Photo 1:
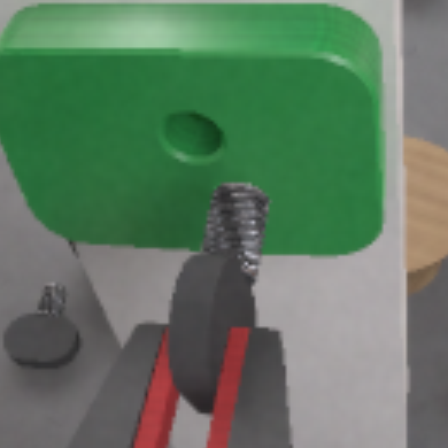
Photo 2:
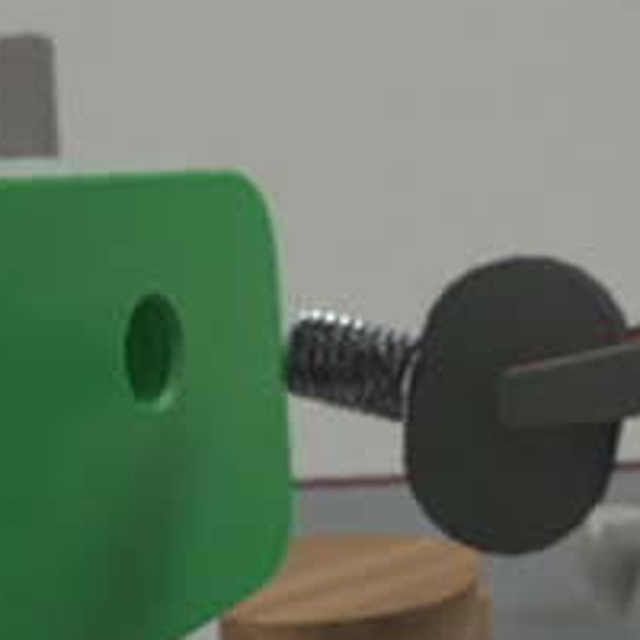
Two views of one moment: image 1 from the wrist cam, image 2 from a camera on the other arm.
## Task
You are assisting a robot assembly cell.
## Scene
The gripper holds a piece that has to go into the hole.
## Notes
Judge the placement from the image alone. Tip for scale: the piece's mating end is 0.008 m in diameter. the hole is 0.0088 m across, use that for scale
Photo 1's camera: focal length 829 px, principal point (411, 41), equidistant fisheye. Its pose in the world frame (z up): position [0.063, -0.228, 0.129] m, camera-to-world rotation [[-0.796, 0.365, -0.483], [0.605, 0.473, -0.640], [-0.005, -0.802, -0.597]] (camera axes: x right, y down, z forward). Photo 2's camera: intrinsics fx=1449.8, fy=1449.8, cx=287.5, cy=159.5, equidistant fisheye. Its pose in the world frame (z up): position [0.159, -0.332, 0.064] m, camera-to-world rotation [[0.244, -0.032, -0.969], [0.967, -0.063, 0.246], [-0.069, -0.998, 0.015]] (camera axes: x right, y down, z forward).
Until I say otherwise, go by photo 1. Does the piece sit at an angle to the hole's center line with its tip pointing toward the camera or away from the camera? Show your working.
Tip at (241, 195)
20 mm back along its center line: (216, 335)
If it were straight, that would be at (215, 318)
The difference has a component of 20.6 px away from the camera
At about 4.33 px/mm, that's 20.6 / 4.33 = 4.8 mm
Its rear end leans asin(4.8 / 20) = 14° that way, so its tip points toward the camera
Final answer: toward
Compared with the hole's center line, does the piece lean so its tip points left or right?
left
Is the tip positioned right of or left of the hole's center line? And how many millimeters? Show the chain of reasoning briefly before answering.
Tip at (241, 195), hole at (191, 138)
Gap along the axis ≈ 9.4 mm
Pushed straight in, it lands at (252, 146)
Its miss has a component of 60.8 px right
Scale that way ≈ 7.01 px/mm
Offset = 60.8 / 7.01 = 8.7 mm
Final answer: right, 8.7 mm
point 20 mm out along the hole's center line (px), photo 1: (159, 246)
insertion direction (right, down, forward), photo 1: [0.02, -0.60, 0.80]
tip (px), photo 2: (298, 352)
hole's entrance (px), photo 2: (155, 353)
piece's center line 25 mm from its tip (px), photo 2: (569, 418)
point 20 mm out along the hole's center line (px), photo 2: (374, 349)
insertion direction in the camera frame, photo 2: [-0.91, 0.07, 0.41]
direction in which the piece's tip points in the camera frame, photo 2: [-0.88, -0.17, 0.43]
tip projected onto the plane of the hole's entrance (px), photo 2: (203, 353)
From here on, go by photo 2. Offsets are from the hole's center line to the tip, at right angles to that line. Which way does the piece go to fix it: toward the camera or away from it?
Toward the camera, 8.9 mm.
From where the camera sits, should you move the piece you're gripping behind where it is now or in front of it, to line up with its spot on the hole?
In front
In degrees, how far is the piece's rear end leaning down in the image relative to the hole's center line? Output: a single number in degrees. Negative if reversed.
+14
